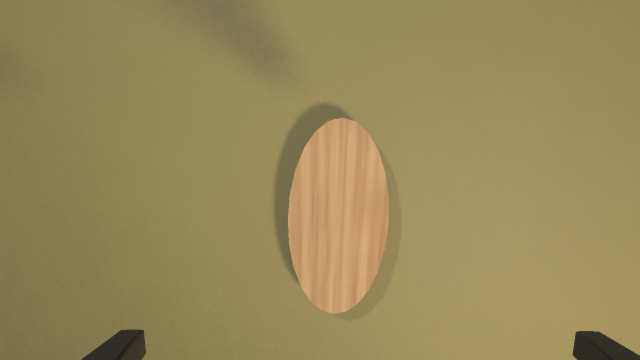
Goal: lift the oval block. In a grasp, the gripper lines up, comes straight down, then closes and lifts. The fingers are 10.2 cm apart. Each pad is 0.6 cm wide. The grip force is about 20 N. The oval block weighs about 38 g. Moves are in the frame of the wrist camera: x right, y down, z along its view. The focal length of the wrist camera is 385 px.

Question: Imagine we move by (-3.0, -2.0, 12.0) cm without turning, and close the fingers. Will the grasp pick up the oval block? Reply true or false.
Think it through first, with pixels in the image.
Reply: Open fingertips: (190, 213) and (375, 213)
Their height above the table: 0.5 cm
Way in: a finger hits the oval block at (378, 223).
Answer: false

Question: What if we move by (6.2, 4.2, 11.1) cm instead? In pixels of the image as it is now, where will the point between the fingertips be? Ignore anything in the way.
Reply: (455, 332)

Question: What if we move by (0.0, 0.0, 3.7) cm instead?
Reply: (347, 295)

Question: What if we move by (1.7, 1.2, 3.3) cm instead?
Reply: (401, 335)
